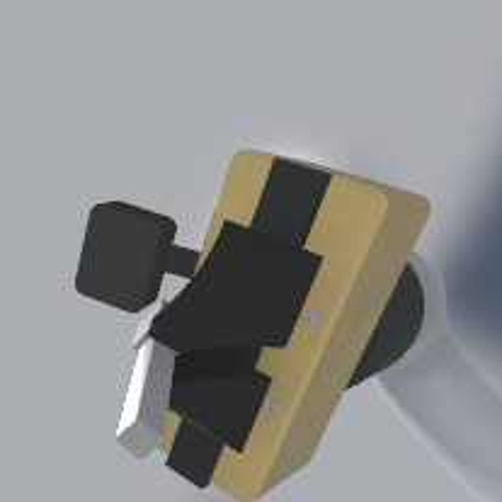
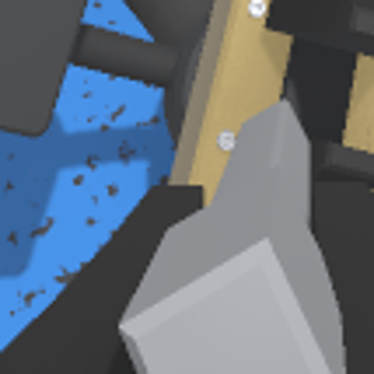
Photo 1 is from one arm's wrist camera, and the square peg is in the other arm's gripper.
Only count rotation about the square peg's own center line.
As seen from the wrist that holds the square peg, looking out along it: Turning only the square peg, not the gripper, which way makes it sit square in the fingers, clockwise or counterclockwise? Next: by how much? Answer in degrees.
clockwise, 27°

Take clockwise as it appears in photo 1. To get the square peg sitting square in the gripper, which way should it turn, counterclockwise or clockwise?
counterclockwise
